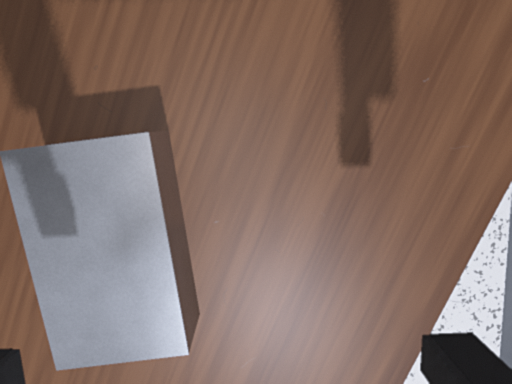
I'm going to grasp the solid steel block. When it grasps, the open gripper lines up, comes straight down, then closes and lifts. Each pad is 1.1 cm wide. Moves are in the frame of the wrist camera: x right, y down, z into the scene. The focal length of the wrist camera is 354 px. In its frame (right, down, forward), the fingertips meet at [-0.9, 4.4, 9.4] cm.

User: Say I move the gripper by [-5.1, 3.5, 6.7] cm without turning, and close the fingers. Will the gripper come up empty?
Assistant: Yes

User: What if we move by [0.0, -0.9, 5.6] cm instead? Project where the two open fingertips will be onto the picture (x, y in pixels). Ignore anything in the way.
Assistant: [111, 280] and [358, 271]

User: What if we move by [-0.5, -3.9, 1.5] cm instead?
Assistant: [39, 215] and [381, 203]

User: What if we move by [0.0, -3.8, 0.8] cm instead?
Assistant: [43, 220] and [406, 208]

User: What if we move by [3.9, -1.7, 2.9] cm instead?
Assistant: [189, 276] and [493, 266]

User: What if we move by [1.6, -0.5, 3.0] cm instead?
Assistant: [126, 310] and [427, 299]
